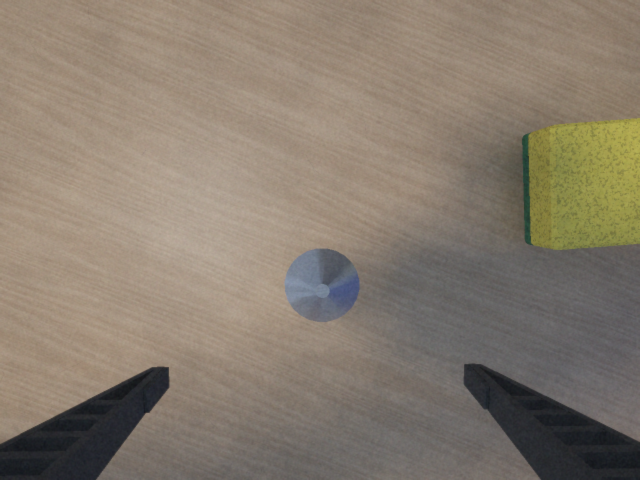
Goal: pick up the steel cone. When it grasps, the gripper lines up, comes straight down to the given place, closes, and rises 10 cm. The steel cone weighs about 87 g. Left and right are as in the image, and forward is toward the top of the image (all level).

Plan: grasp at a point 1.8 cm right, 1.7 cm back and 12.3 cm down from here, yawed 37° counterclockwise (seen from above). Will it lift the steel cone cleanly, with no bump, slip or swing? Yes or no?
No
